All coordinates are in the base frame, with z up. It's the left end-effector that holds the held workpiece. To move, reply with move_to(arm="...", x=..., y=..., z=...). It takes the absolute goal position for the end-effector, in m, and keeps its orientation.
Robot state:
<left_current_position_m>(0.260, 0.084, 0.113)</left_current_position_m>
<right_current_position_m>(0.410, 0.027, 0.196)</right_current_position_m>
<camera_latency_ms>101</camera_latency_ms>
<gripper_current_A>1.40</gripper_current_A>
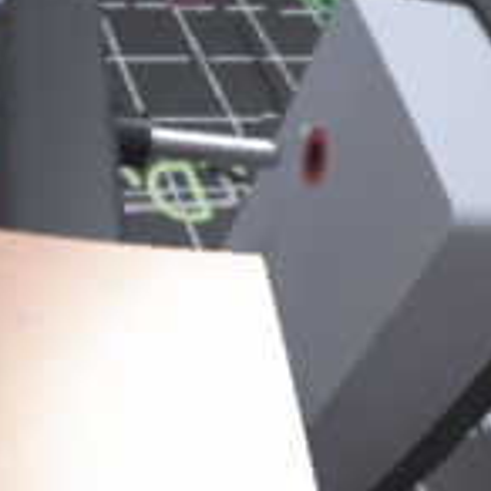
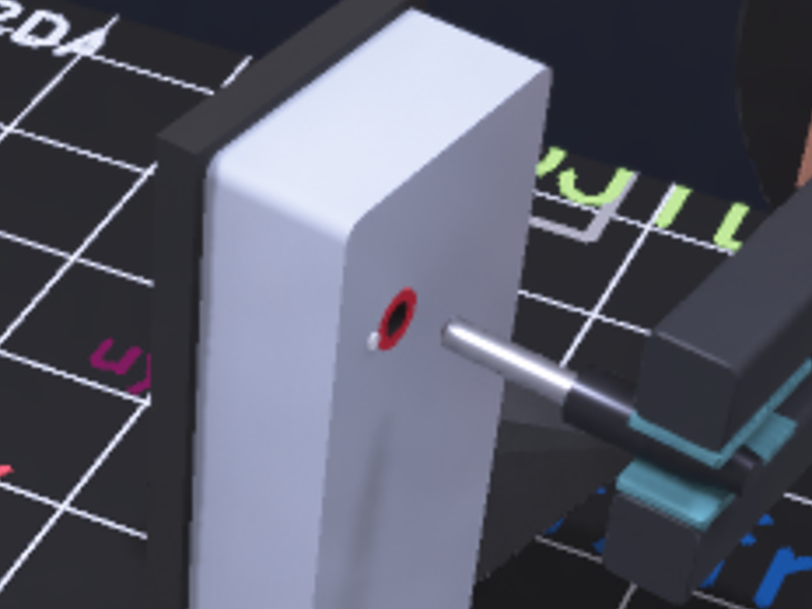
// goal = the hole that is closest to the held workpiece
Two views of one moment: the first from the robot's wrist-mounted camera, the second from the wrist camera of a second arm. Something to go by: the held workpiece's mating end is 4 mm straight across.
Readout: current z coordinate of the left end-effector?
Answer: 0.113 m
